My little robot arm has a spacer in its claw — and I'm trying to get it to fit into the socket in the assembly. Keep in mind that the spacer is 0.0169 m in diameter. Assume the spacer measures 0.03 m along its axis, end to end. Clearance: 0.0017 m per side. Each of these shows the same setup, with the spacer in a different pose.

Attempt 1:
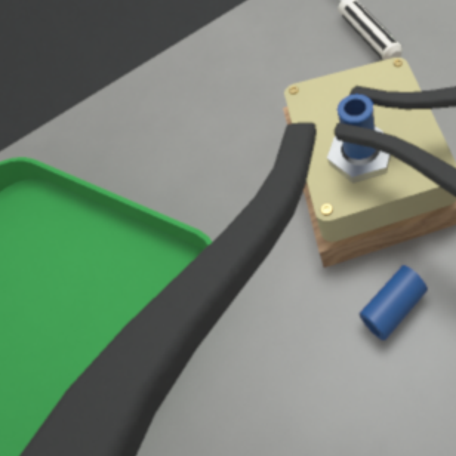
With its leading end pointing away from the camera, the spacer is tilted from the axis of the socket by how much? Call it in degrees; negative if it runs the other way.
0
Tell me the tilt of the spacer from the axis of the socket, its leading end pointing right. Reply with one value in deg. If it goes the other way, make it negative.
0
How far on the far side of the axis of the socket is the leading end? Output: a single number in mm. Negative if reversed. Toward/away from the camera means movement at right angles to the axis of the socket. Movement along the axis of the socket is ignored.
+0.6
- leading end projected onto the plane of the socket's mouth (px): (360, 147)

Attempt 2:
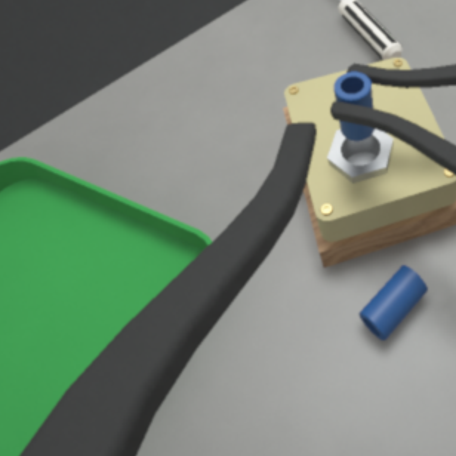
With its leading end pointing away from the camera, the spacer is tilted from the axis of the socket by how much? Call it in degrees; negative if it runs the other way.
0
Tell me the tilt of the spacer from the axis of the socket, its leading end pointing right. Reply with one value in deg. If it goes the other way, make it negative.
0
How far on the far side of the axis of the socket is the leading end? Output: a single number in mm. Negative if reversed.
0.0
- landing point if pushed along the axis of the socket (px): (360, 148)

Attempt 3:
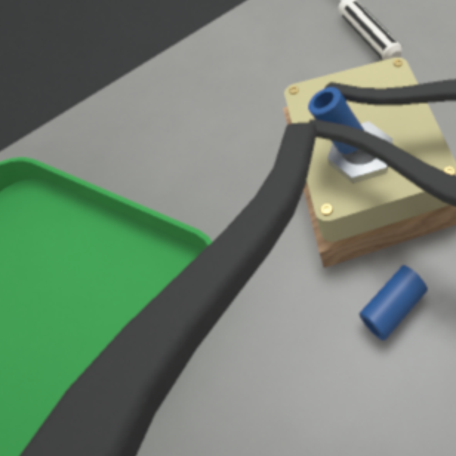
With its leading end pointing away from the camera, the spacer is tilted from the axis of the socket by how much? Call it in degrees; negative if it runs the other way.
-9
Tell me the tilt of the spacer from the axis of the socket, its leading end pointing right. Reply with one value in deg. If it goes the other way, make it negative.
+19
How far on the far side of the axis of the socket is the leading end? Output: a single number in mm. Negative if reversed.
+1.9
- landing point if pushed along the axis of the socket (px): (352, 146)

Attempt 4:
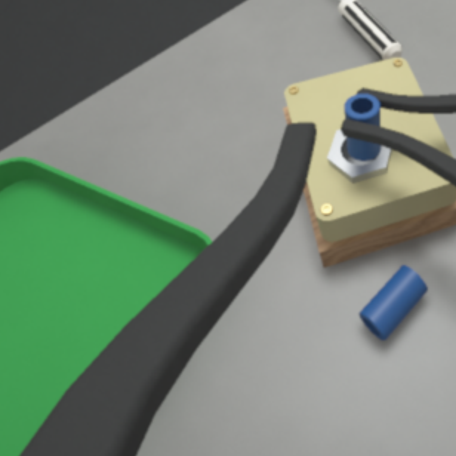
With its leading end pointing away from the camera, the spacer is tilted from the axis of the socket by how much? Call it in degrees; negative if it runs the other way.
-5
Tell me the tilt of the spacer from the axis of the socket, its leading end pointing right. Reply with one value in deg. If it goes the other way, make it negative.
-2
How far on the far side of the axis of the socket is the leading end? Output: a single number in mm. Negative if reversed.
-0.8
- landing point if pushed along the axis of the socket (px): (364, 149)

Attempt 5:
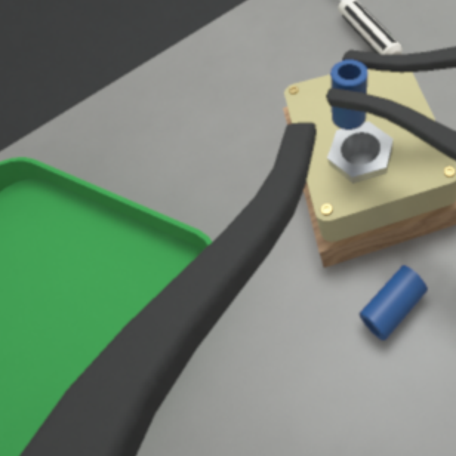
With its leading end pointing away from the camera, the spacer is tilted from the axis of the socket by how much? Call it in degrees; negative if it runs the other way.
-2
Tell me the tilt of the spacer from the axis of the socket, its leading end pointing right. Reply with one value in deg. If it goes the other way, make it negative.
-6
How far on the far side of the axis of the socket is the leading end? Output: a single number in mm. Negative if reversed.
+5.4
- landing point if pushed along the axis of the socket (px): (352, 140)

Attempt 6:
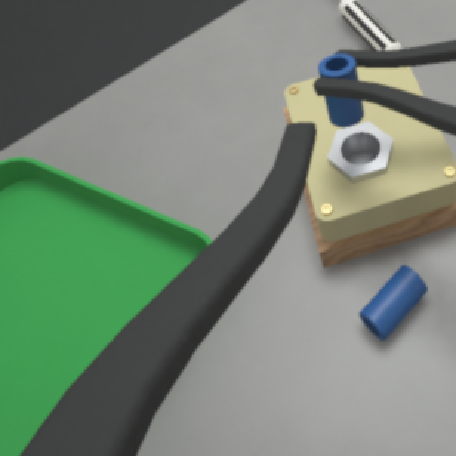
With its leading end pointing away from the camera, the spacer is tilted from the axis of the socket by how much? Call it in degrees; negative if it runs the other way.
-11
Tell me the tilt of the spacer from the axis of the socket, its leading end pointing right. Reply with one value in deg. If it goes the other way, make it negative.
+2
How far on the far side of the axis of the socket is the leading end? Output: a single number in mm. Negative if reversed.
+1.8
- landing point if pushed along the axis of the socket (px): (351, 146)
